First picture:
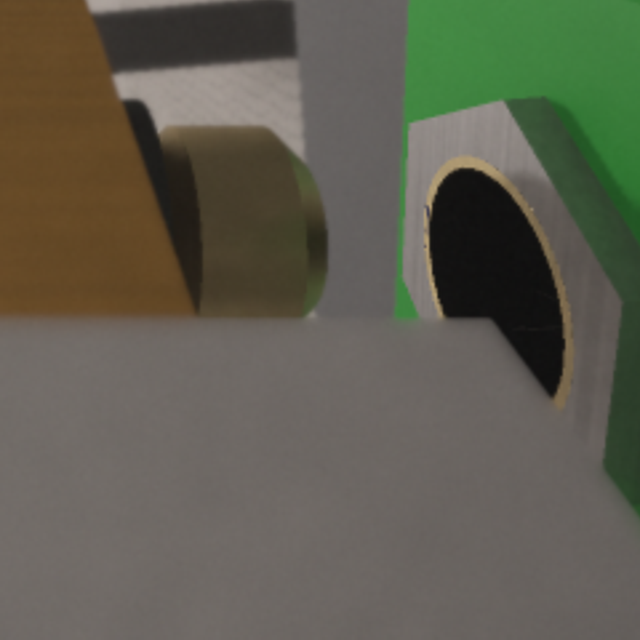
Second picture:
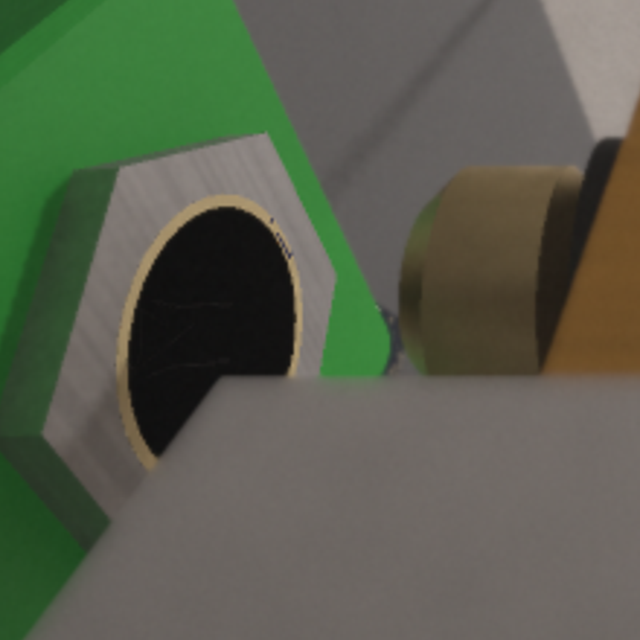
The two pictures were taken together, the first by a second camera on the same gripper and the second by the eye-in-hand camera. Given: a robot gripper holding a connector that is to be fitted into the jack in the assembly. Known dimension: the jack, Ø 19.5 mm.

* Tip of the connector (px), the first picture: (297, 231)
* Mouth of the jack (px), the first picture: (488, 286)
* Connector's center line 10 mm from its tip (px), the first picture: (185, 231)
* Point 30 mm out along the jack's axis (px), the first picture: (125, 315)
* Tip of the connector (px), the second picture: (431, 282)
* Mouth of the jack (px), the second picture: (221, 336)
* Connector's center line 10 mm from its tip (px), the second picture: (553, 282)
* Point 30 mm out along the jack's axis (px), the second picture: (612, 309)
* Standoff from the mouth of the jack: 13.3 mm
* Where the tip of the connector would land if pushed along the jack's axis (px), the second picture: (274, 293)
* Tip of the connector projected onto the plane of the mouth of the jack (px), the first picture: (448, 219)

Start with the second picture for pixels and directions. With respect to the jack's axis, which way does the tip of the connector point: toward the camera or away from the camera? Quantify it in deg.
Toward, 4°

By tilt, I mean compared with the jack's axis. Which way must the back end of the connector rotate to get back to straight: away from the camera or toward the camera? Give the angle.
Toward the camera, 4°

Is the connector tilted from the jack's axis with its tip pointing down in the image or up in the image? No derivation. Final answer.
Up

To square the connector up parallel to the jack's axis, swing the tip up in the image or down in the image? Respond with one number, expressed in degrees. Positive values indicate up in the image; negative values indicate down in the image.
-4

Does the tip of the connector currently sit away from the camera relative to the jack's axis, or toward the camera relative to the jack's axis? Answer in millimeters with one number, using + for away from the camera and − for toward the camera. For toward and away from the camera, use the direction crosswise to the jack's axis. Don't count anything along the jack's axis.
6.4
